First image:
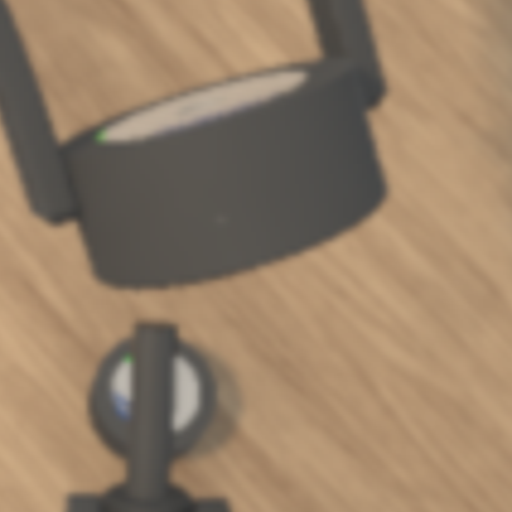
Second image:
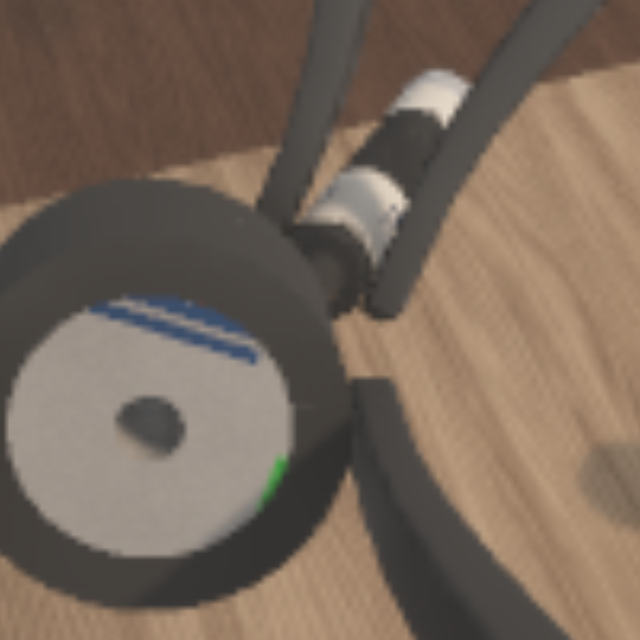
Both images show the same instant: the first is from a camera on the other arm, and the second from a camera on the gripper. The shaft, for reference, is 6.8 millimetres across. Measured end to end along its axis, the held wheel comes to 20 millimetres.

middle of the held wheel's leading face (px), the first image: [239, 234]
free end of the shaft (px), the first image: [155, 325]
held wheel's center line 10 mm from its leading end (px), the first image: [220, 169]
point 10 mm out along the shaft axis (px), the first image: [158, 256]
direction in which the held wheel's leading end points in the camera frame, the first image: [0.29, 0.94, 0.20]
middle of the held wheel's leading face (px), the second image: [146, 352]
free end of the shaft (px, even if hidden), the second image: [271, 340]
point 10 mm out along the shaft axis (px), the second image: [249, 371]
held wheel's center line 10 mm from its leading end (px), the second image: [147, 389]
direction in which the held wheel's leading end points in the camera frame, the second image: [-0.01, -0.23, 0.97]
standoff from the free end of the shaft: 13 mm
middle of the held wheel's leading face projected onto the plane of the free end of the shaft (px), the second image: [181, 312]
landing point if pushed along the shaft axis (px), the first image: [235, 325]
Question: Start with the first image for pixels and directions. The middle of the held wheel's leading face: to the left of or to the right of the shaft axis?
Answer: right
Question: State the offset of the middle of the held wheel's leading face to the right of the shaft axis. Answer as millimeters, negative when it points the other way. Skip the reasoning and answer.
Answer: +12
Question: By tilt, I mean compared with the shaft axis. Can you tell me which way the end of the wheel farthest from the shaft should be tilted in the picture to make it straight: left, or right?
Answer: Right
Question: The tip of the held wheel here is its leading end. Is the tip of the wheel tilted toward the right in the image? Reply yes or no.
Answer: yes
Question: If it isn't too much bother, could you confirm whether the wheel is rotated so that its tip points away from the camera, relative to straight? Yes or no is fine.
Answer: Yes
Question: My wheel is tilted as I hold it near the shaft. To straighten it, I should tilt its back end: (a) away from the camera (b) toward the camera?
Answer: a
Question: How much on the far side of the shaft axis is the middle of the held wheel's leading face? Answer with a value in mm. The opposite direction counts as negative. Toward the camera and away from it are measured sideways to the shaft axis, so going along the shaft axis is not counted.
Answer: +3
